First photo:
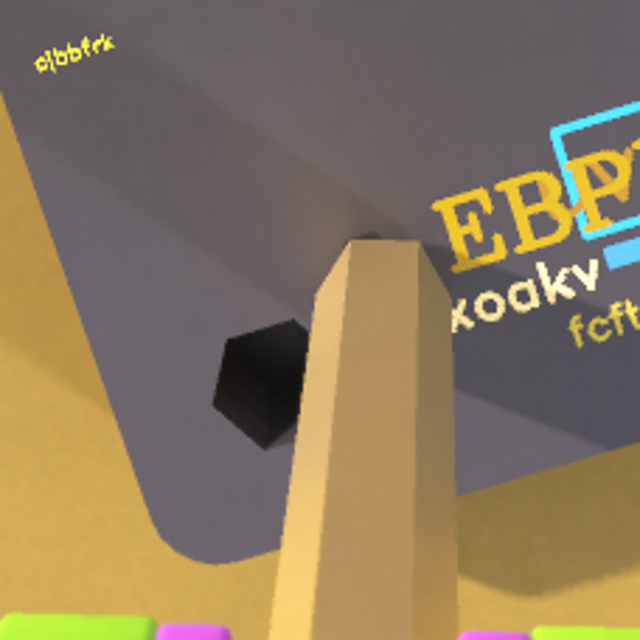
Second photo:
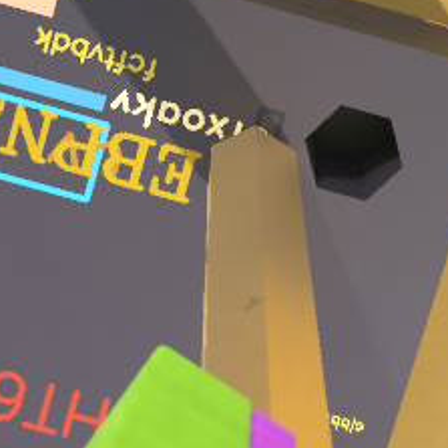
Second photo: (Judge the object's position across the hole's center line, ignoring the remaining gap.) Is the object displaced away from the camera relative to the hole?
Yes
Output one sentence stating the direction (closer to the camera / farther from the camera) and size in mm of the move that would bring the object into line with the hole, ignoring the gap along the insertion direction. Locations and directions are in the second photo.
Move it 1 mm closer to the camera.
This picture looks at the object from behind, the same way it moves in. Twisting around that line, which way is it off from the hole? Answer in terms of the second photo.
Clockwise.
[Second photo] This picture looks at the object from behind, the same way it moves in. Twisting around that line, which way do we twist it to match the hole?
Counterclockwise.
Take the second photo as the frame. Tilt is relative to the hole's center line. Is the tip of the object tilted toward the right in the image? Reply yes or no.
no
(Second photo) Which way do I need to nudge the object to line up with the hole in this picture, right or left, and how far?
Right, 8 mm
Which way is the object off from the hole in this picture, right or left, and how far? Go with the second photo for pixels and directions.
Left, 8 mm
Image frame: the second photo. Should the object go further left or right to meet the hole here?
right
